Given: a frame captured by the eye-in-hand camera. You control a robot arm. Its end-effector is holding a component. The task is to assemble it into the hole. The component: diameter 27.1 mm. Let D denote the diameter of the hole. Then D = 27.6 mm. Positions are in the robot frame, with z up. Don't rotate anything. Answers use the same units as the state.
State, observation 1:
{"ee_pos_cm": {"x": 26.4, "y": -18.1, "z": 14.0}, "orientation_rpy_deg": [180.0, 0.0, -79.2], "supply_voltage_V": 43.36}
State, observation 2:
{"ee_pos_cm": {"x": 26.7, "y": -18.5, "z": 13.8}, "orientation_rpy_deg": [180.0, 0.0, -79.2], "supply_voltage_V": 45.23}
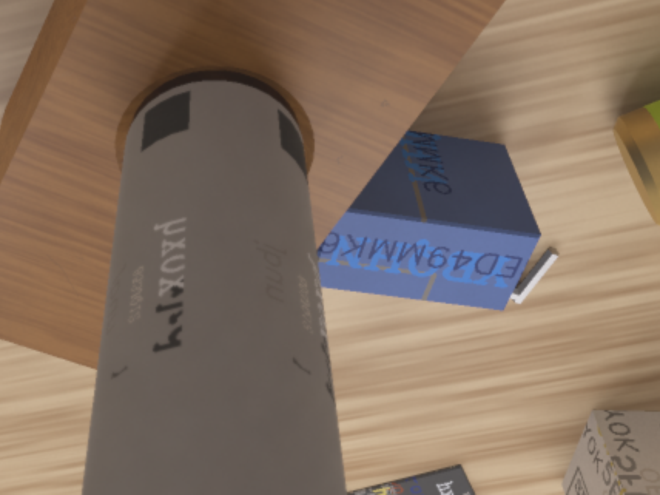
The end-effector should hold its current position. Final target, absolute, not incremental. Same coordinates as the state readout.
{"x": 26.7, "y": -18.5, "z": 13.8}

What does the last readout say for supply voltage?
45.23 V
